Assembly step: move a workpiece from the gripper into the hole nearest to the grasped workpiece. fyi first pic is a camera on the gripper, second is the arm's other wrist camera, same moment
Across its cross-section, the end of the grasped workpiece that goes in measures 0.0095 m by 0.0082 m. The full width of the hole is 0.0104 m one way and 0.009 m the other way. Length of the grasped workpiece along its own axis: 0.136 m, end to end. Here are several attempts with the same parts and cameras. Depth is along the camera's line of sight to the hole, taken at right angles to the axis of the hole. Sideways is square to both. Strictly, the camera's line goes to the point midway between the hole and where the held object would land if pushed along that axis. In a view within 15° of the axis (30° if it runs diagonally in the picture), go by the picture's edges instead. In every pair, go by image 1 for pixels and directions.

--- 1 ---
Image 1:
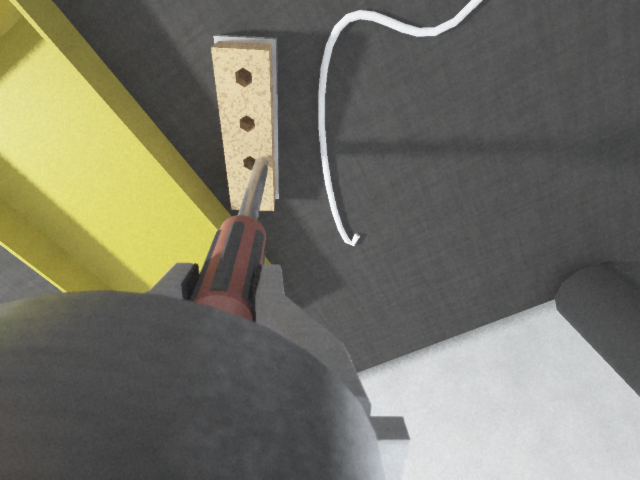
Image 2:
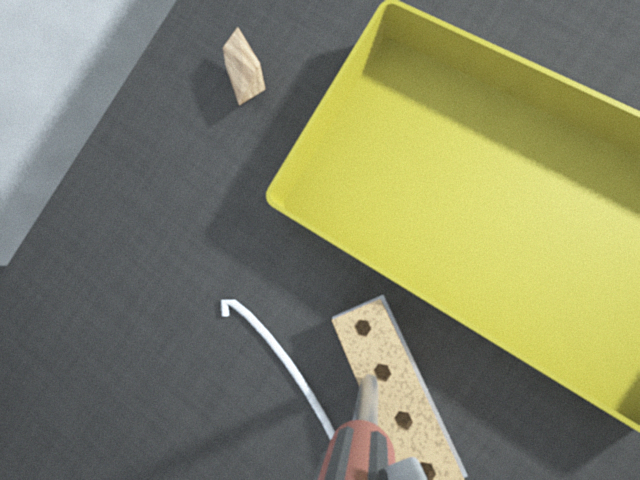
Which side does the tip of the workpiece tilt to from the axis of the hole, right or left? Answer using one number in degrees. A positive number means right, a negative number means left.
+1.3

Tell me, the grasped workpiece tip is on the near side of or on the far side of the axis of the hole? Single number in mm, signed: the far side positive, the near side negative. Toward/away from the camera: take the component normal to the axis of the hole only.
-3.8

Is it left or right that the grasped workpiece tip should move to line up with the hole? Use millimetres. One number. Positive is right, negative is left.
-7.2

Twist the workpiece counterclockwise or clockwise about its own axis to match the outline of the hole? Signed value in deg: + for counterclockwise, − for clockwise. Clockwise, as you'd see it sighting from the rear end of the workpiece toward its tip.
+6.0
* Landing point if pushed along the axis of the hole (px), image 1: [262, 161]
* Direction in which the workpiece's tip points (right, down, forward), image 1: [-0.03, -0.58, 0.82]

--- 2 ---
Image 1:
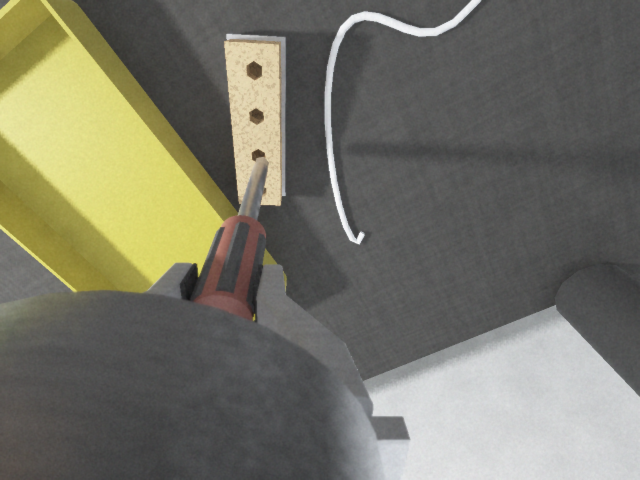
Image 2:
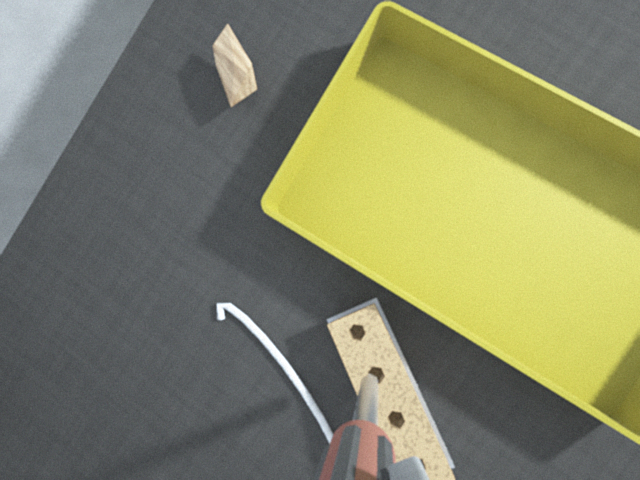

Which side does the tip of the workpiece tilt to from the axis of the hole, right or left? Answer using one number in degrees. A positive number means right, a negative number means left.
-0.4

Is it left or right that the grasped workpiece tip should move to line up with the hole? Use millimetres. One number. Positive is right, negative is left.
-3.4

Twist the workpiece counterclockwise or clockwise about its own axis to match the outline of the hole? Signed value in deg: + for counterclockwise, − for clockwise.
+17.9
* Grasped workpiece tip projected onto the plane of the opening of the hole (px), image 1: [263, 157]
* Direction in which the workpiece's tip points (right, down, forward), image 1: [-0.03, -0.58, 0.82]

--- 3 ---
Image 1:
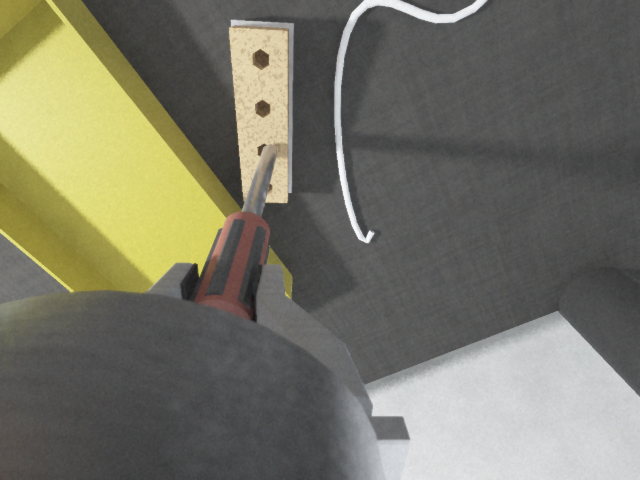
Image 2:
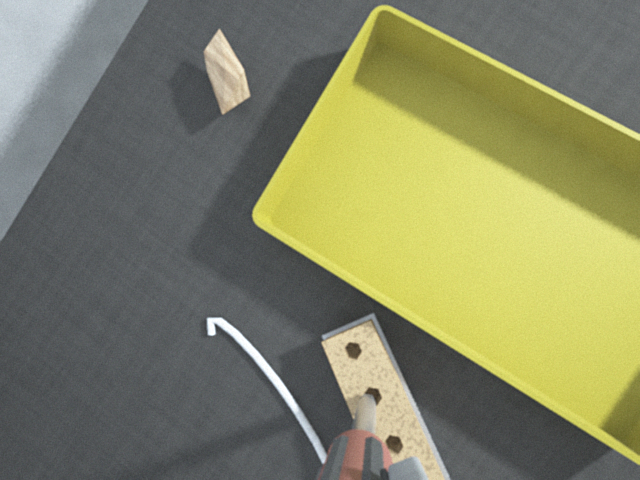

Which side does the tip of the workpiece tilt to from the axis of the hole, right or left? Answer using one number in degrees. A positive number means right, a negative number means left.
+1.1

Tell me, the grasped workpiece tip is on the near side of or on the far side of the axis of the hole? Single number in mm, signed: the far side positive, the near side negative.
-2.4

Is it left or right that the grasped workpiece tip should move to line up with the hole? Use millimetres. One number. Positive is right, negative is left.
-3.4

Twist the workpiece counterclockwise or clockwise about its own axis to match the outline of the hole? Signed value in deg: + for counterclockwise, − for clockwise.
0.0
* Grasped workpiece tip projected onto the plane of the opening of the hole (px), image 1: [270, 149]
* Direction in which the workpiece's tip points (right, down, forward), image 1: [0.02, -0.64, 0.77]
